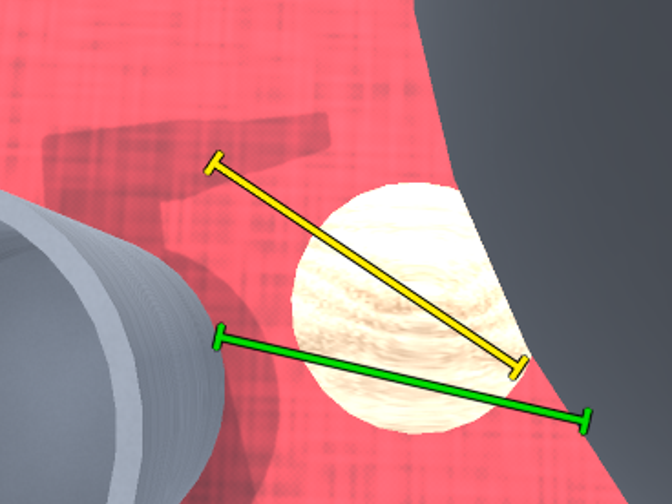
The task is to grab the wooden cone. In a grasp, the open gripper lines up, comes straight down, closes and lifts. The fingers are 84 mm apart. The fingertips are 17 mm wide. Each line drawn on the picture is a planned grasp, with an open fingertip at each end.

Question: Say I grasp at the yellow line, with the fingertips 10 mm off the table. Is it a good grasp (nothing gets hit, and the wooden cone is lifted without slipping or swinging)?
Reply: No.
